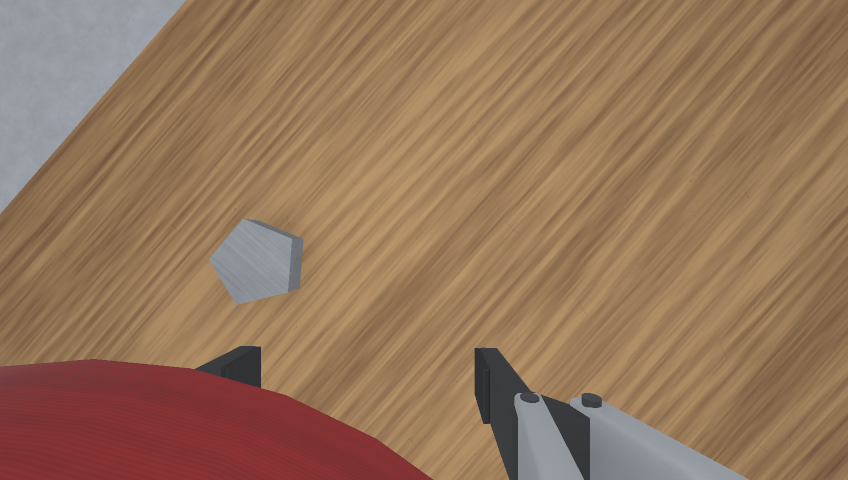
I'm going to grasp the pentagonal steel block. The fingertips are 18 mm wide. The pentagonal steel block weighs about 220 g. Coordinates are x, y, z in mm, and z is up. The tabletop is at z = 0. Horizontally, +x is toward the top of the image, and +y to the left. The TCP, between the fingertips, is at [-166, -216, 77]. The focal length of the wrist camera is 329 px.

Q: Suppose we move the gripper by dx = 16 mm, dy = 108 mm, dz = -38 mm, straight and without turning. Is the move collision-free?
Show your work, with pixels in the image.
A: Path of the gripper's tip: [367, 369] to [173, 308]
Height above the table: 77 mm to 39 mm
Nothing is in the way.
Answer: Yes.
